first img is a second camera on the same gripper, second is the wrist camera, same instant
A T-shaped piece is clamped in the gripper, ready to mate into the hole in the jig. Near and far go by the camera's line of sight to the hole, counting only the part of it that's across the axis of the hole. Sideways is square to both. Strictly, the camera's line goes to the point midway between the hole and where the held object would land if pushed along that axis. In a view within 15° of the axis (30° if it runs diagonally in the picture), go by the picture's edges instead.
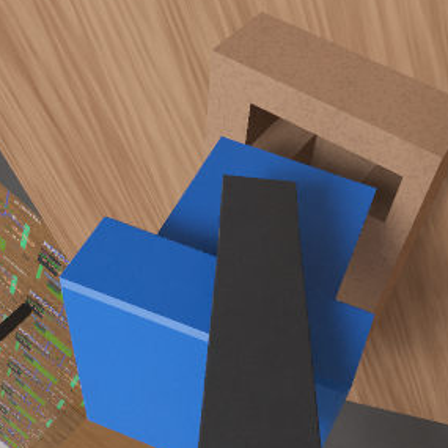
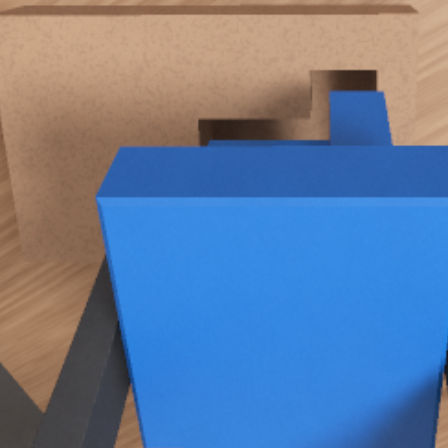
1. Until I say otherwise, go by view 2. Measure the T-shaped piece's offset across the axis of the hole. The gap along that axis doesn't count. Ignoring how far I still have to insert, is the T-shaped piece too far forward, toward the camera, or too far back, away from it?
It's too far forward.
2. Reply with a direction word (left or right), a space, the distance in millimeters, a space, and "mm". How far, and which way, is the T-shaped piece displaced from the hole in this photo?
right 2.4 mm
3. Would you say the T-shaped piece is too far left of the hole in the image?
No
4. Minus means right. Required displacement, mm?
2.4 mm
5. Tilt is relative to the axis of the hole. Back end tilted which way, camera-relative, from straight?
Away from the camera.
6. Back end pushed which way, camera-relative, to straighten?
Toward the camera.
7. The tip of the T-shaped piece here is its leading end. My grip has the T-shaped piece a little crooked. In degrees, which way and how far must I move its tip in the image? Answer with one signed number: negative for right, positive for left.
-2°
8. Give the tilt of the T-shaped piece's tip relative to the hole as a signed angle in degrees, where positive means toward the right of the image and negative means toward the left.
-2°
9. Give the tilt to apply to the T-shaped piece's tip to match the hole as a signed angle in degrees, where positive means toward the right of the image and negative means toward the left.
+2°
